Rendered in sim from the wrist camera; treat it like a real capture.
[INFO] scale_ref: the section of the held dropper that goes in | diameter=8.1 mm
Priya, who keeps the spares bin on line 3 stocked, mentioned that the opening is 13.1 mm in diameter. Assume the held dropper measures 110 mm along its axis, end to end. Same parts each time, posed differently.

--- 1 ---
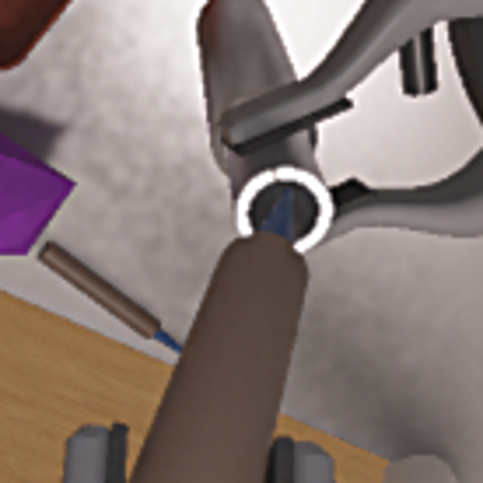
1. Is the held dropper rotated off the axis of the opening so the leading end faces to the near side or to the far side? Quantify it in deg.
5° to the far side
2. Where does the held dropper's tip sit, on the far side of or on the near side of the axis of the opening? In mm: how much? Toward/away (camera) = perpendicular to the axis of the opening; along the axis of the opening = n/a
4.1 mm to the near side
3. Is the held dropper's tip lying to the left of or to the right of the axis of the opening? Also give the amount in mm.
1.6 mm right
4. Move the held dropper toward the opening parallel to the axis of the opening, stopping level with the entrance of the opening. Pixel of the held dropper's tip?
(287, 189)

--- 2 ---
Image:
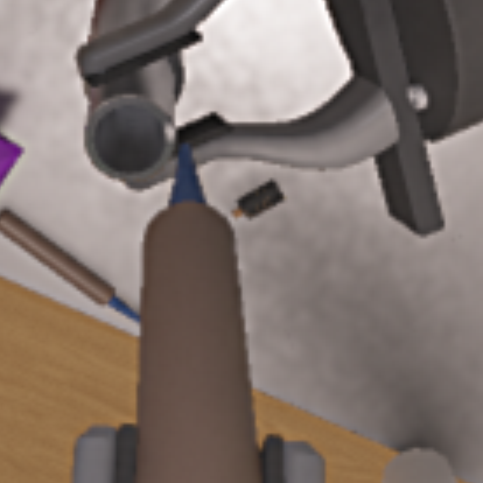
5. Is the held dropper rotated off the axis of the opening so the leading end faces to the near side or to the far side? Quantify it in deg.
3° to the near side
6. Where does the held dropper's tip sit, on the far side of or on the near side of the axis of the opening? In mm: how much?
3.1 mm to the near side
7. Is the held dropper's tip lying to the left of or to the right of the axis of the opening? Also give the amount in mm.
9.7 mm right
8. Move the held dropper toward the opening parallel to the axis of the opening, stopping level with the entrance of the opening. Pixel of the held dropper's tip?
(183, 123)

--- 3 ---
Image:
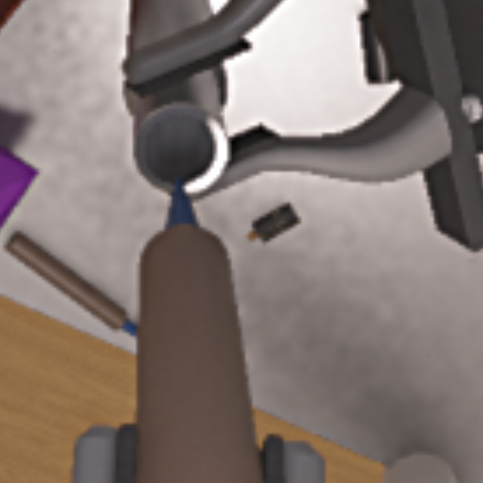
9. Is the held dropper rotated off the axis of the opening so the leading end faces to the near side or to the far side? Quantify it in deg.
0°
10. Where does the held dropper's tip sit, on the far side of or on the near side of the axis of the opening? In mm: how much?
3.9 mm to the far side
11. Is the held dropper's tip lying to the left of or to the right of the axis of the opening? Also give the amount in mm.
0.6 mm left
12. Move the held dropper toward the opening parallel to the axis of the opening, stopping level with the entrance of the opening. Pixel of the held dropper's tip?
(178, 171)

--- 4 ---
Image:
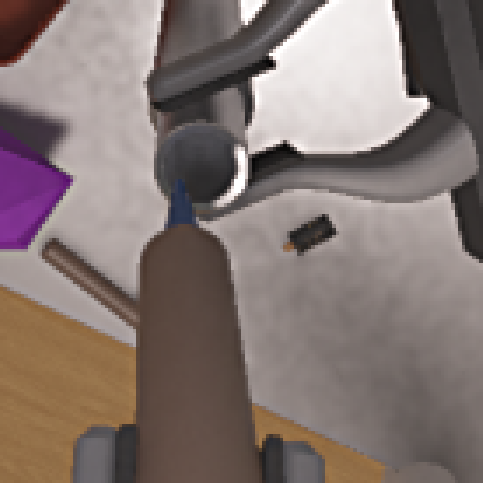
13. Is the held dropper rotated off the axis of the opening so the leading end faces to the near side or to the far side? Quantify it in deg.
0°
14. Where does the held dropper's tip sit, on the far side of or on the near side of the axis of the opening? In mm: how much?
1.3 mm to the far side
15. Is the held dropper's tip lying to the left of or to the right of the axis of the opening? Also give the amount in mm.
3.7 mm left
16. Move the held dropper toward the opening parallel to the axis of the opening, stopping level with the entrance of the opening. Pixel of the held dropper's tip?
(179, 174)

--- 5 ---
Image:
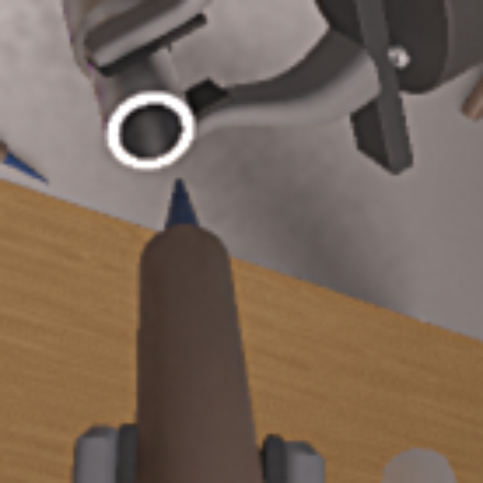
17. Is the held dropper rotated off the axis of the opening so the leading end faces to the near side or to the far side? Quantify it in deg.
15° to the far side
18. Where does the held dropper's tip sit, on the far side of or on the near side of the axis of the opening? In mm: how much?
2.6 mm to the near side
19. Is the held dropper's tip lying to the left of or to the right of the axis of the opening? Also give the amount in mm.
2.1 mm right
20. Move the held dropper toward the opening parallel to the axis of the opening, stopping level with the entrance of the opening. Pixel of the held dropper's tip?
(157, 117)

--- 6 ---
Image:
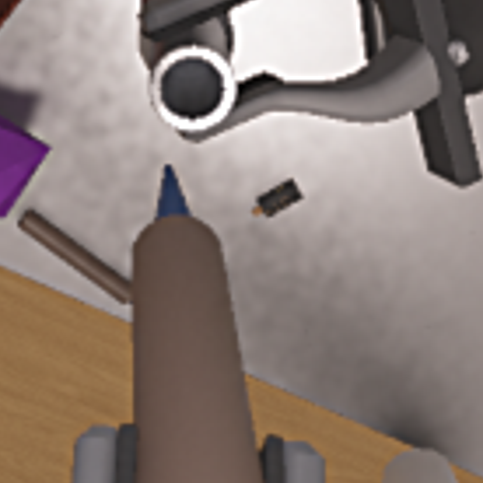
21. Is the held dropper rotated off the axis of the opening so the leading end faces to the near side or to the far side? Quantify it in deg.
2° to the near side
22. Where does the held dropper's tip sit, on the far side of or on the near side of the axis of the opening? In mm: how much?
4.4 mm to the far side
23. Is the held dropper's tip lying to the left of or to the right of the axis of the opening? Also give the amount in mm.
5.4 mm left
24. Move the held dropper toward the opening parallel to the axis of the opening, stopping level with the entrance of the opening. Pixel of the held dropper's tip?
(166, 113)

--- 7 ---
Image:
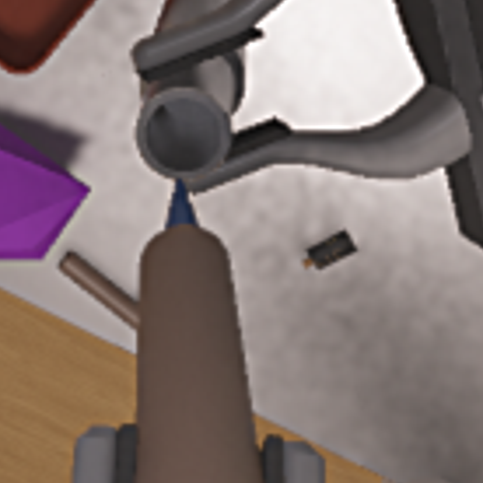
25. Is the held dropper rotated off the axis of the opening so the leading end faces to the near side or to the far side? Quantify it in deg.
1° to the near side
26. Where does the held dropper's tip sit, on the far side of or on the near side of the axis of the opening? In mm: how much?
7.3 mm to the far side
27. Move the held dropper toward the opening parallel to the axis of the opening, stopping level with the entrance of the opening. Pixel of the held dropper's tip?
(180, 176)

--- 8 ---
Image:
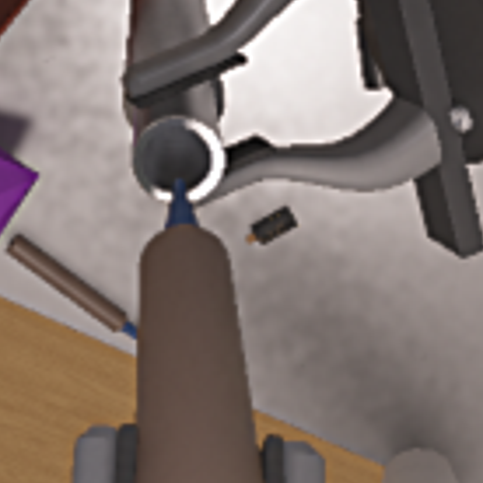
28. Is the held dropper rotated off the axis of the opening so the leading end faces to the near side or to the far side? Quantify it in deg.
0°
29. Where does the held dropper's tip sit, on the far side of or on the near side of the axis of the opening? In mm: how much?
0.0 mm
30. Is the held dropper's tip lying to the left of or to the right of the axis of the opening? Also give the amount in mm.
0.0 mm
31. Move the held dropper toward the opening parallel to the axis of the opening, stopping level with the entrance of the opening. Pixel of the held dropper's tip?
(177, 161)
